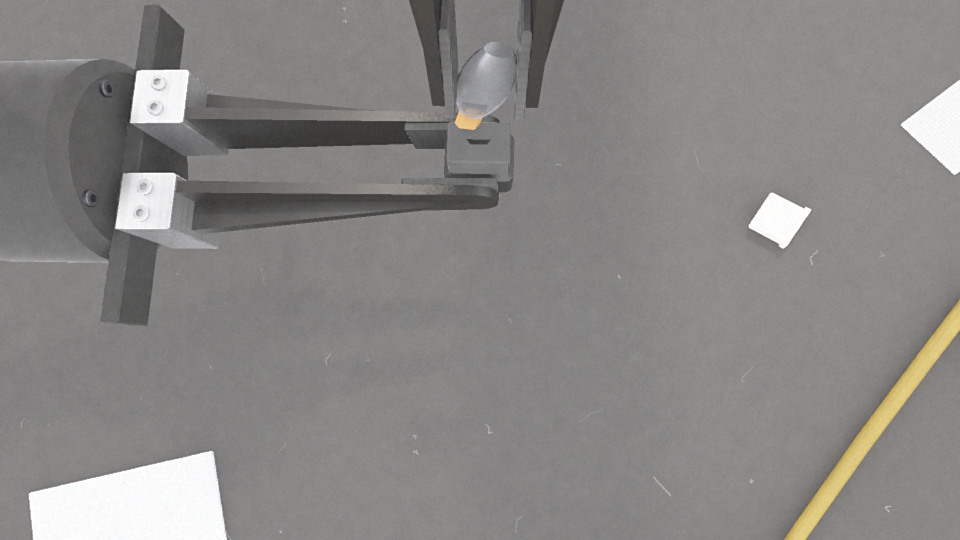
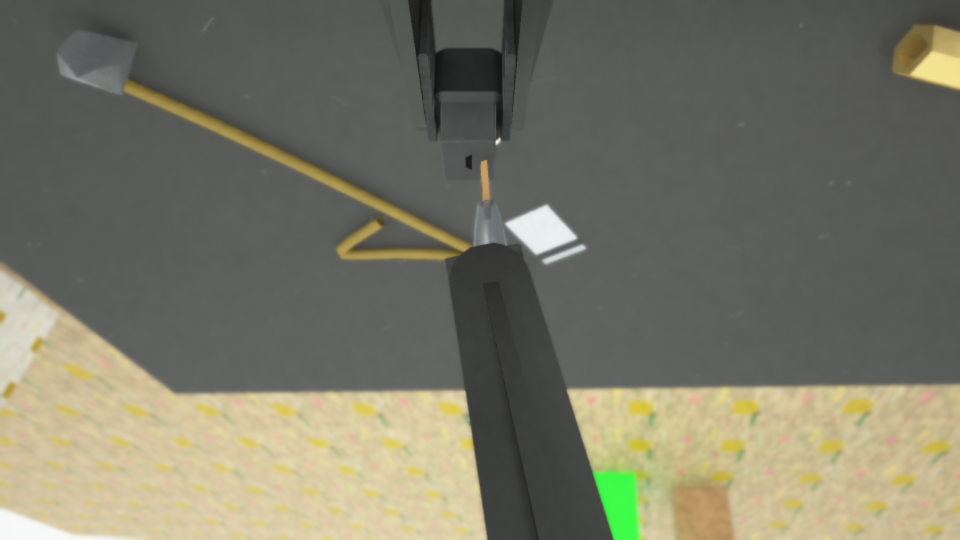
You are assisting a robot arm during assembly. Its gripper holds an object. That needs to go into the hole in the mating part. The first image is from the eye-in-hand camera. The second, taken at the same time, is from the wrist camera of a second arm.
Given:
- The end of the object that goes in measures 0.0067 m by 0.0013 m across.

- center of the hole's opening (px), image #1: (478, 141)
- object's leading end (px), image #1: (466, 126)
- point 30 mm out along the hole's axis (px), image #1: (476, 92)
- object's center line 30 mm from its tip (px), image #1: (492, 66)
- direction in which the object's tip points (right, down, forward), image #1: [-0.21, 0.23, 0.95]
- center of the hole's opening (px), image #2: (468, 162)
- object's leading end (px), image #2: (483, 164)
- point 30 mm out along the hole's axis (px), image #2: (467, 290)
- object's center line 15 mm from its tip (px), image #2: (489, 232)
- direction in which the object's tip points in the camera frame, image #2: [-0.08, -0.99, 0.10]
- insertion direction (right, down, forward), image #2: [0.00, -0.95, 0.32]
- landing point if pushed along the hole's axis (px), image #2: (483, 154)
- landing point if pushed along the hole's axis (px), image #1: (466, 130)
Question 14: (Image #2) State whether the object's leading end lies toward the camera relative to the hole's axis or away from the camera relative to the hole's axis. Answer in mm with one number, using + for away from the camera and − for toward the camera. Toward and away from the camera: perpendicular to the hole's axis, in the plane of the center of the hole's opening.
-3
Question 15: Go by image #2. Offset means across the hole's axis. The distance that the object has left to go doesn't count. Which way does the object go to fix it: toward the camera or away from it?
Away from the camera, 3 mm.
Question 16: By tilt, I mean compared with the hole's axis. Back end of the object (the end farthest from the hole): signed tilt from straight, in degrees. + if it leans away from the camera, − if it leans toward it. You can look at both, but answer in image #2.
13°
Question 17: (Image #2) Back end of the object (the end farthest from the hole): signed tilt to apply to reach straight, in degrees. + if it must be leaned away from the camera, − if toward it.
-13°
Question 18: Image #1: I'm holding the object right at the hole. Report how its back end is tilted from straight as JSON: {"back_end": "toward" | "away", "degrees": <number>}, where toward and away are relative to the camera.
{"back_end": "away", "degrees": 3}
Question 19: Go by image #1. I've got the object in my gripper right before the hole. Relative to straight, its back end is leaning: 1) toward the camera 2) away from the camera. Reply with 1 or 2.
2
